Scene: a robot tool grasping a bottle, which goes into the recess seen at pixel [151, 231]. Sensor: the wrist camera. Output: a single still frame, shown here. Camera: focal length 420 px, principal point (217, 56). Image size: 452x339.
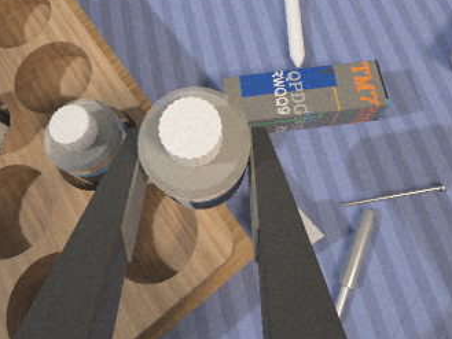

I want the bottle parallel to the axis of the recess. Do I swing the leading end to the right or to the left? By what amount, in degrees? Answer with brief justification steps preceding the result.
Leading end at (202, 164)
50 mm back along its center line: (191, 130)
If it were straight, that would be at (184, 124)
The difference has a component of 7.0 px to the right
At about 3.84 px/mm, that's 7.0 / 3.84 = 1.8 mm
Its tail end leans asin(1.8 / 50) = 2° that way, so its leading end points to the left
Final answer: right, 2 deg
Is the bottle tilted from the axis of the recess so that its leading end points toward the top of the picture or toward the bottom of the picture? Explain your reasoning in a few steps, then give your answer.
Leading end at (202, 164)
50 mm back along its center line: (191, 130)
If it were straight, that would be at (184, 124)
The difference has a component of 6.2 px toward the bottom of the picture
At about 3.75 px/mm, that's 6.2 / 3.75 = 1.7 mm
Its tail end leans asin(1.7 / 50) = 2° that way, so its leading end points toward the top of the picture
Final answer: up
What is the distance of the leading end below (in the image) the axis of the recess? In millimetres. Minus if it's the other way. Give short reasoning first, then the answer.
Leading end at (202, 164), recess at (151, 231)
Gap along the axis ≈ 36.3 mm
Pushed straight in, it lands at (209, 181)
Its miss has a component of 48.8 px toward the top of the picture
Scale that way ≈ 2.43 px/mm
Offset = 48.8 / 2.43 = 20.1 mm
Final answer: -20.1
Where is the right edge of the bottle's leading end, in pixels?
(239, 164)
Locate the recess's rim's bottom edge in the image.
(147, 284)
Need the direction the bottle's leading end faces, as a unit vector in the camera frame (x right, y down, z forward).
[0.02, 0.41, 0.91]
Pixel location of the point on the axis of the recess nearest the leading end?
(130, 224)
